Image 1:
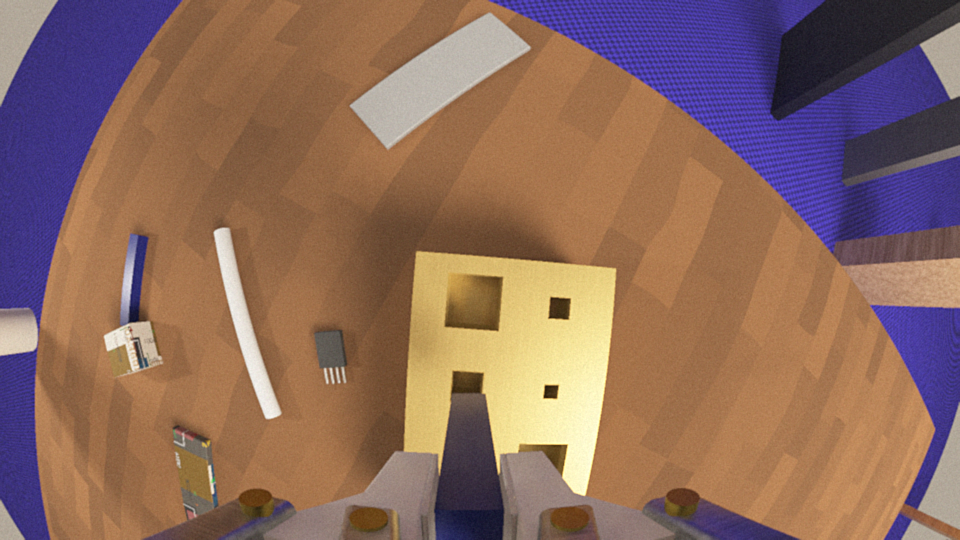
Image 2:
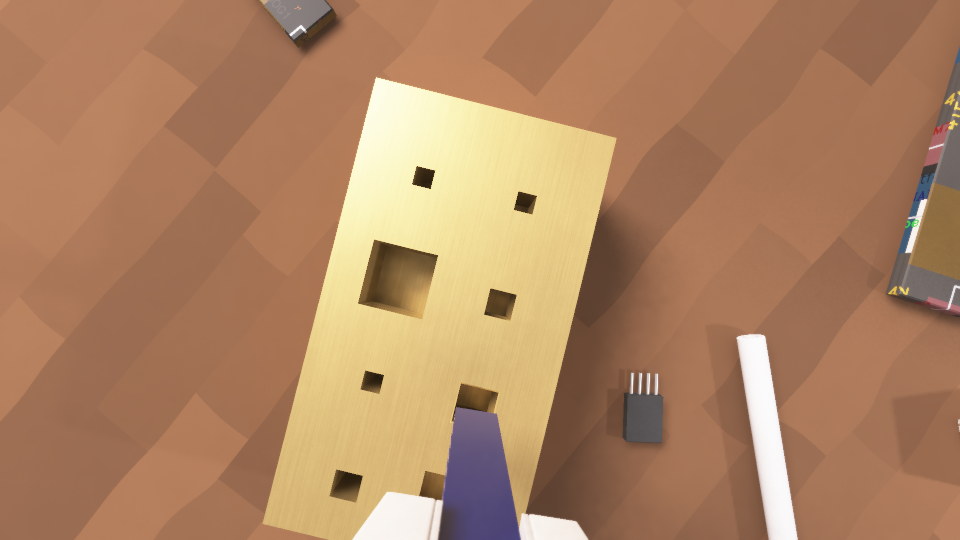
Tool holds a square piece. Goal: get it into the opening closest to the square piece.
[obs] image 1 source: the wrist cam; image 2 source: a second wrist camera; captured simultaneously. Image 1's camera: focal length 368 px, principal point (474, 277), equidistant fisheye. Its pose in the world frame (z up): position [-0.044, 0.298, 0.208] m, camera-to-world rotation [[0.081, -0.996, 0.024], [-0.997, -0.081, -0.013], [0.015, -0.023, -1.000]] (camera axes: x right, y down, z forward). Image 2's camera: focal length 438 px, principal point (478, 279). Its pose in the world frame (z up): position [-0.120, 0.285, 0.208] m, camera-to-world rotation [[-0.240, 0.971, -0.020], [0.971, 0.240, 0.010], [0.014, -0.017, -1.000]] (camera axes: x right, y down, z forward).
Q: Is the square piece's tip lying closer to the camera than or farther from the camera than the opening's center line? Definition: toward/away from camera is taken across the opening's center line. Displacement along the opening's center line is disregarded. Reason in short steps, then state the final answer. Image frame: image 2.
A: Image 2: tip at (473, 431), opening at (475, 407)
Image 1: tip at (468, 409), opening at (466, 387)
Let g be the gap along the axis, d the offset away from image 2's camera, and s the offset to the right in image 2
s ≈ -0.6 mm
In image 2 it looks 5.9 mm out along the axis: 0.26 g + 0.96 d + 0.01 s = 5.9
In image 1 it looks 7.3 mm out along the axis: 0.27 g - 0.94 d + 0.19 s = 7.3
Solving: g = 25.2 mm, d = -0.7 mm
=> closer
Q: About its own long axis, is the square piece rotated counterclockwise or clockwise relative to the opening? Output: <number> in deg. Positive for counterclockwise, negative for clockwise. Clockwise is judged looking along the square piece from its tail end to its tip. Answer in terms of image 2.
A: 5
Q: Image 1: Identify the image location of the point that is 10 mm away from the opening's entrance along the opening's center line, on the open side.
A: (466, 394)
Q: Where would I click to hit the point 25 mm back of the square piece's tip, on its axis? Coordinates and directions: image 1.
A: (468, 440)
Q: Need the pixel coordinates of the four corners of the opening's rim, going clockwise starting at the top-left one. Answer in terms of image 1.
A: (452, 370), (484, 373), (481, 403), (449, 400)
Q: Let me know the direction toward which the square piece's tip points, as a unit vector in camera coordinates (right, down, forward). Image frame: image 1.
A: [-0.01, 0.02, 1.00]
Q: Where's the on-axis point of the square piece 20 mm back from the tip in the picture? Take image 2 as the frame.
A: (473, 461)
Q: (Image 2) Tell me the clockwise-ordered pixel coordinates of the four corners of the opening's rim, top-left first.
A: (460, 383), (498, 393), (489, 431), (451, 421)
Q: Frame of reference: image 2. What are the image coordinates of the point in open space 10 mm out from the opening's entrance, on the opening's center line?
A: (475, 416)
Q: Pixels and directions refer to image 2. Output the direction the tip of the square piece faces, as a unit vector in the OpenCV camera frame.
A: [-0.01, 0.02, 1.00]
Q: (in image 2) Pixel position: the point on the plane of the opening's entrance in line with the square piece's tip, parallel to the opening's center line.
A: (473, 405)
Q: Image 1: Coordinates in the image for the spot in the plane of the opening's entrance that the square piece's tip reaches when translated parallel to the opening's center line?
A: (468, 388)
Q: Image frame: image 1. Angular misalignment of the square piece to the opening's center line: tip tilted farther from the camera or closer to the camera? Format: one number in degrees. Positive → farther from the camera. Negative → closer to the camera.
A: 0
